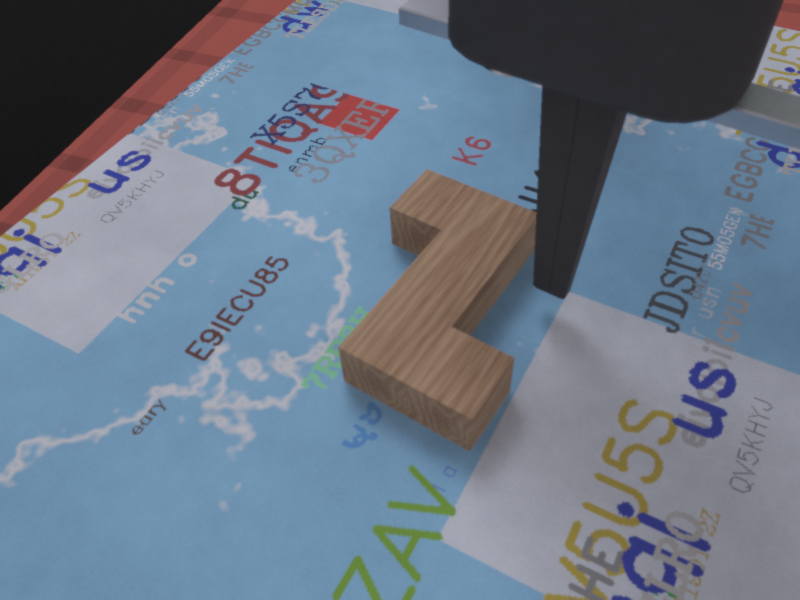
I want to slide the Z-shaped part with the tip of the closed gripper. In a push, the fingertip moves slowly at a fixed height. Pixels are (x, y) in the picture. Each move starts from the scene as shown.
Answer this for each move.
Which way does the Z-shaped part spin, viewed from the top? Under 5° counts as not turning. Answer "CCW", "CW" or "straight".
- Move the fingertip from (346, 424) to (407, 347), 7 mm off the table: straight
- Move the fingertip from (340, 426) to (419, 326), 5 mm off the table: straight
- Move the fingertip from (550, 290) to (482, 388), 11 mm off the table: CW
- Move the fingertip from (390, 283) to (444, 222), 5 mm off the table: CW
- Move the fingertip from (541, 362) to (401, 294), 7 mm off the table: CW
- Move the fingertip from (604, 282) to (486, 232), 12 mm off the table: CCW
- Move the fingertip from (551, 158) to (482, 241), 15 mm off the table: straight
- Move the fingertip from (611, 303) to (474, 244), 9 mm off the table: CCW
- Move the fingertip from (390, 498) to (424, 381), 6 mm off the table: straight
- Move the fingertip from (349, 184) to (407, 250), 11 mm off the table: straight
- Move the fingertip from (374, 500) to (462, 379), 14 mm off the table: CCW
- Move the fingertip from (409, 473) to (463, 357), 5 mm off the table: CCW
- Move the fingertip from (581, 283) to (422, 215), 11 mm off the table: CCW
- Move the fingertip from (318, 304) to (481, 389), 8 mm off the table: CCW
